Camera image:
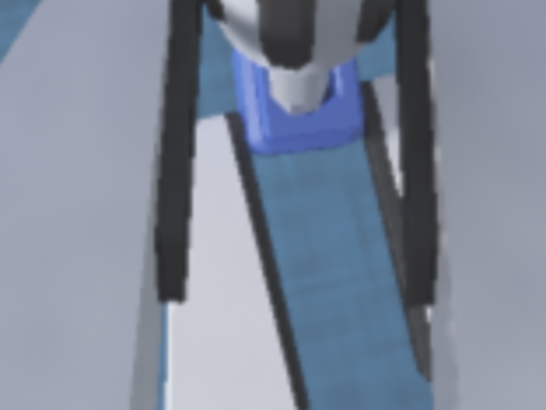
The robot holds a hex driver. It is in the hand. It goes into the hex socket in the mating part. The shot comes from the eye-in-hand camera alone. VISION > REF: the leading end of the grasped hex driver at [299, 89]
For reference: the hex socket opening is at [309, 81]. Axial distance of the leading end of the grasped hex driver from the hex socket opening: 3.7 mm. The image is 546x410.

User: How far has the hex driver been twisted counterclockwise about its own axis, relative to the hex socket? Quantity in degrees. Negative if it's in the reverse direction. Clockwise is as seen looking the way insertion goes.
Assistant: -23
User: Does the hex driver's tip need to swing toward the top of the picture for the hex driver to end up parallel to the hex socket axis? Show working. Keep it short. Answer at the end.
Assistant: Tip at [299, 89]
30 mm back along its center line: [299, 43]
If it were straight, that would be at [326, 71]
The difference has a component of 27.5 px toward the top of the picture
At about 10.91 px/mm, that's 27.5 / 10.91 = 2.5 mm
Its back end leans asin(2.5 / 30) = 5° that way, so its tip points toward the bottom of the picture
Answer: yes
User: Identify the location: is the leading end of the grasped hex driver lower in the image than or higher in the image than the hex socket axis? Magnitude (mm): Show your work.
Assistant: Tip at [299, 89], hex socket at [309, 81]
Gap along the axis ≈ 3.7 mm
Pushed straight in, it lands at [296, 91]
Its miss has a component of 10.0 px toward the bottom of the picture
Scale that way ≈ 9.4 px/mm
Offset = 10.0 / 9.4 = 1.1 mm
Answer: lower, 1.1 mm
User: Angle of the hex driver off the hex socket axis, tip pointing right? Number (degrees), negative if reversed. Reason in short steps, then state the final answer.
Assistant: Tip at [299, 89]
30 mm back along its center line: [299, 43]
If it were straight, that would be at [326, 71]
The difference has a component of 26.2 px left
At about 10.88 px/mm, that's 26.2 / 10.88 = 2.4 mm
Its back end leans asin(2.4 / 30) = 5° that way, so its tip points right
Answer: 5
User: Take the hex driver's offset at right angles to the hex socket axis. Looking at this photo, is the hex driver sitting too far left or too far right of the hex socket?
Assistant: It's sitting too far left.
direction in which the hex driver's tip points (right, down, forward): [0.04, 0.18, 0.98]
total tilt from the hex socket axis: 7°
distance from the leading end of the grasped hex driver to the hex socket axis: 1.8 mm
